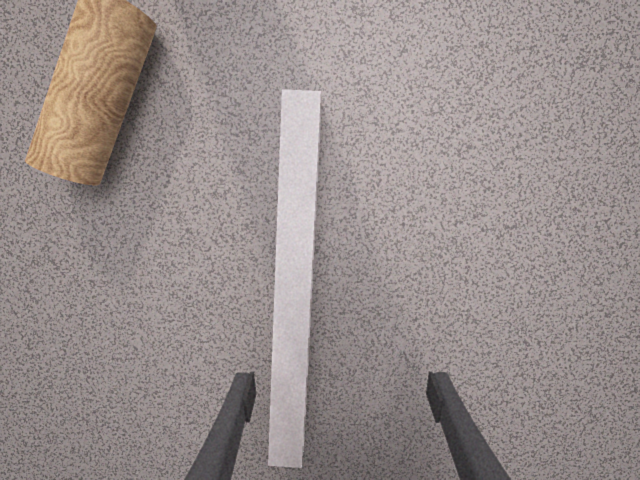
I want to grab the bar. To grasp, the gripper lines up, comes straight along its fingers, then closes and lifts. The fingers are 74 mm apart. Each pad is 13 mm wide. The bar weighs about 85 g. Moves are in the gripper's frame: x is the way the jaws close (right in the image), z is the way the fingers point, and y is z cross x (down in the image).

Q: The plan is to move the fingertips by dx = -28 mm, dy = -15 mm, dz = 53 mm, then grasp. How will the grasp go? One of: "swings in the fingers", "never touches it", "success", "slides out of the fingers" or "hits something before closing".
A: success

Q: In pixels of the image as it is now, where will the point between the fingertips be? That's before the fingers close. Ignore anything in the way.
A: (287, 288)

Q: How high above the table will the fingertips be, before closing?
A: 14 mm
